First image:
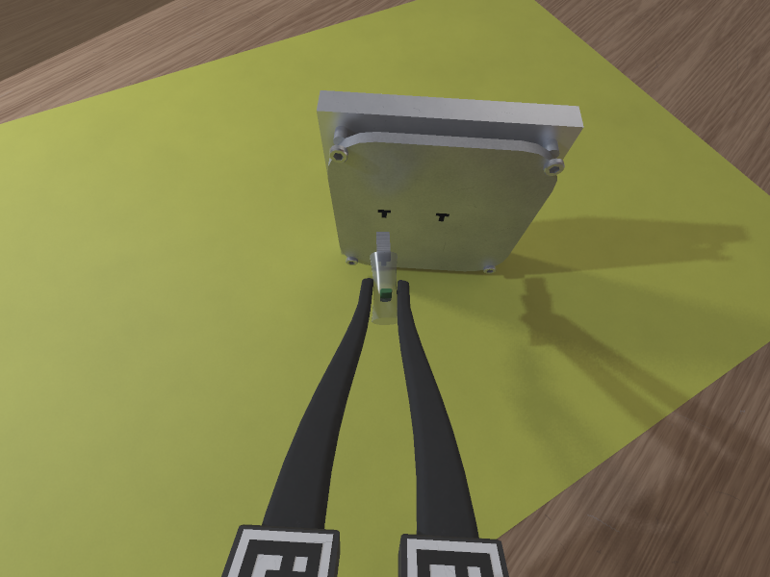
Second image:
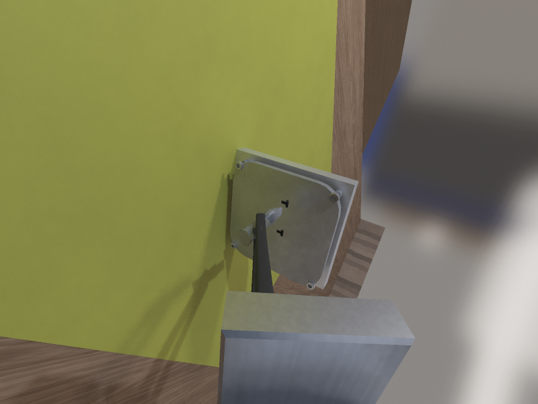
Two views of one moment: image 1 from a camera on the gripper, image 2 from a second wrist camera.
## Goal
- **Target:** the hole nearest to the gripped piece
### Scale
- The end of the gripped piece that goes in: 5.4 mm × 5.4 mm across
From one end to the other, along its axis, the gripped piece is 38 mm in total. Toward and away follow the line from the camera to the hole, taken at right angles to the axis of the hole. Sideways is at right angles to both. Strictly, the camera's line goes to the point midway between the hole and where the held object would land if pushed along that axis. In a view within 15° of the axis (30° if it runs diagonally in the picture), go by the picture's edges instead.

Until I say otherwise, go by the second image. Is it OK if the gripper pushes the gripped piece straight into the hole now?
Not yet. Tilt the gripped piece's back end 3° toward the top of the picture and 5° toward the viewer, pivoting on its leading end. Move the gripped piece 1.4 mm toward the top of the picture and 1.2 mm away from the viewer. Then guide it straight in.
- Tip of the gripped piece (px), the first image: (382, 235)
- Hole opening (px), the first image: (384, 214)
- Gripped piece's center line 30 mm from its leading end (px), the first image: (385, 302)
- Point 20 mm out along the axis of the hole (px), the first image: (381, 254)
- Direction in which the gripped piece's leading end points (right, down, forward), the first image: [-0.04, -0.92, 0.39]
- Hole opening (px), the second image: (284, 203)
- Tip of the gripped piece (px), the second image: (278, 209)
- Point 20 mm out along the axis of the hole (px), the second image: (270, 212)
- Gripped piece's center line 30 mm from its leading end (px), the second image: (252, 231)
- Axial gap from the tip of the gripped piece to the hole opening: 12.1 mm
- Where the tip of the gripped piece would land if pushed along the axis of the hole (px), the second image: (287, 203)
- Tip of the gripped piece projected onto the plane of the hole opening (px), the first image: (384, 211)

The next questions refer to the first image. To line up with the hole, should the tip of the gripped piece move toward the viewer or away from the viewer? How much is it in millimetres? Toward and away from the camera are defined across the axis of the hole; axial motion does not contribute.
Away, 1.9 mm
